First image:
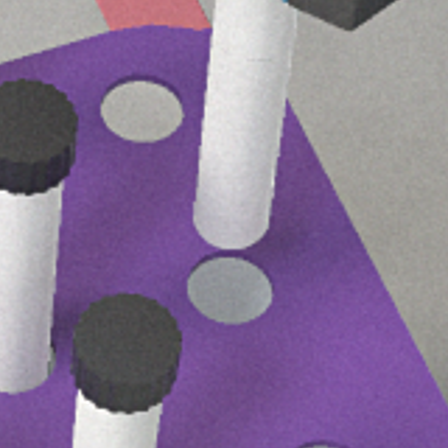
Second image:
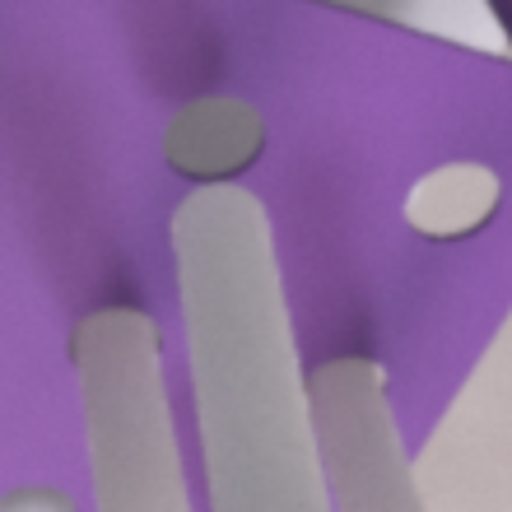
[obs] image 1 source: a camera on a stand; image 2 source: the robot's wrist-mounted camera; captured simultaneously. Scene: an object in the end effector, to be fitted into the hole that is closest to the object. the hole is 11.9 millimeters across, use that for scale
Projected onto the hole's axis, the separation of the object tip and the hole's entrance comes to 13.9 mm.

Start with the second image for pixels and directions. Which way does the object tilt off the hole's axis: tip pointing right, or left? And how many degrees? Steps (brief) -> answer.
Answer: Tip at [218, 218]
30 mm back along its center line: [253, 414]
If it were straight, that would be at [270, 415]
The difference has a component of 16.0 px left
At about 10.92 px/mm, that's 16.0 / 10.92 = 1.5 mm
Its tail end leans asin(1.5 / 30) = 3° that way, so its tip points right
Answer: 3° right
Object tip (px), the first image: [230, 222]
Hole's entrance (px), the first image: [230, 286]
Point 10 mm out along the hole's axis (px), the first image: [238, 246]
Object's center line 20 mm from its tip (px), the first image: [242, 127]
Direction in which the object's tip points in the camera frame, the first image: [0.03, 0.51, 0.86]
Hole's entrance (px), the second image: [214, 140]
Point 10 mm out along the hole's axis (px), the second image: [228, 193]
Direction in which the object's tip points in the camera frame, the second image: [-0.20, -0.53, 0.82]
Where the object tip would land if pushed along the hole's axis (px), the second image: [199, 143]
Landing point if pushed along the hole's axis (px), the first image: [220, 279]
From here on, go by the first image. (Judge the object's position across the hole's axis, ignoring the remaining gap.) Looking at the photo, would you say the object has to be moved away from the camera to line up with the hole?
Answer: No
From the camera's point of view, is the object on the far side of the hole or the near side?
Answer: The far side
